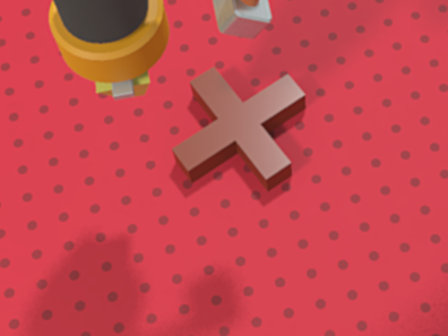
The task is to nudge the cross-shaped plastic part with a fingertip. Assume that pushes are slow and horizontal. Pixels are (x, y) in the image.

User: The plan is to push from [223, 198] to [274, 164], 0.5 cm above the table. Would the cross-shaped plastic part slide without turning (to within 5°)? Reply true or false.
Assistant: false
